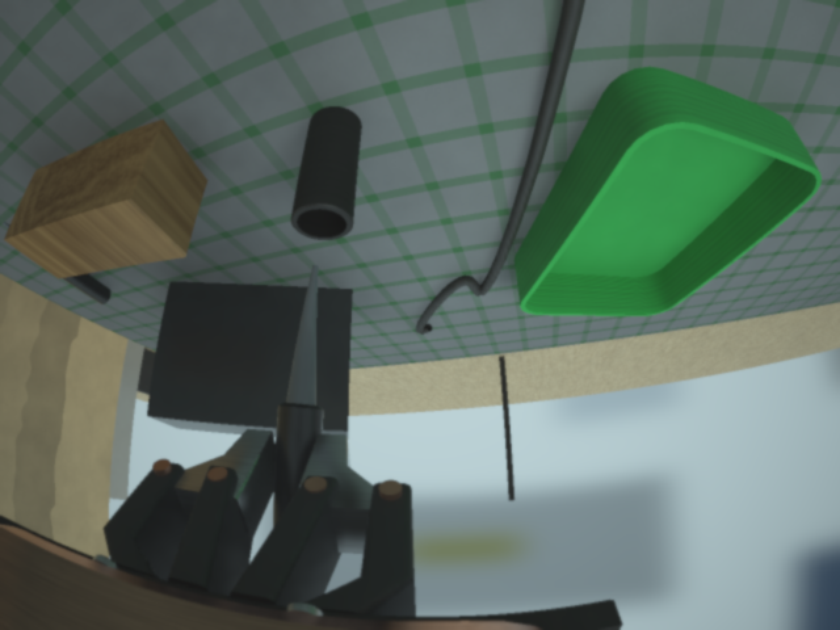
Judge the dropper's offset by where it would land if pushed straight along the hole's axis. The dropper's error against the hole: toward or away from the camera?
Away
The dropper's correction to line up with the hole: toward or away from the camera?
Toward
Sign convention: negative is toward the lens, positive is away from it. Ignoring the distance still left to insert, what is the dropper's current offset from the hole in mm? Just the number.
4.5
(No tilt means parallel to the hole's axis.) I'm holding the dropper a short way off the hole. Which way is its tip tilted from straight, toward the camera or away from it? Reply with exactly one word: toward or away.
toward
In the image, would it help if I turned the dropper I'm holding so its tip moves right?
No
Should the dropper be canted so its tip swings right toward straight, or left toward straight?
Left
